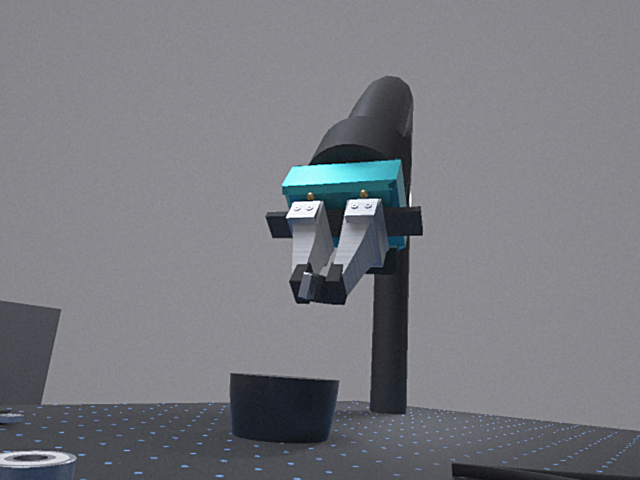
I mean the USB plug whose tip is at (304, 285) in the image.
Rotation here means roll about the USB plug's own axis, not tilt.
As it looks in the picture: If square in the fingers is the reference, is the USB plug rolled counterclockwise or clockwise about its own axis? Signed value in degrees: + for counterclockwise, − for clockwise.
-12
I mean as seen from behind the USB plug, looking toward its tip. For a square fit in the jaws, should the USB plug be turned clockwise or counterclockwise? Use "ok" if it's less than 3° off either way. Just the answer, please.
clockwise
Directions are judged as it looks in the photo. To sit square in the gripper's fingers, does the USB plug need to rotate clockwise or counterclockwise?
counterclockwise
